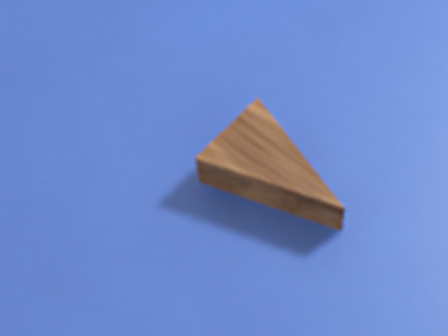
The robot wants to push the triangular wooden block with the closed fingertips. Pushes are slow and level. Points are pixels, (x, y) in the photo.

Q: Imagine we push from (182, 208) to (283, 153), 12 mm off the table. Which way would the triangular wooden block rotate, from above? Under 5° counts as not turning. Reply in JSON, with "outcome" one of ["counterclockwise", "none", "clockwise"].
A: {"outcome": "clockwise"}
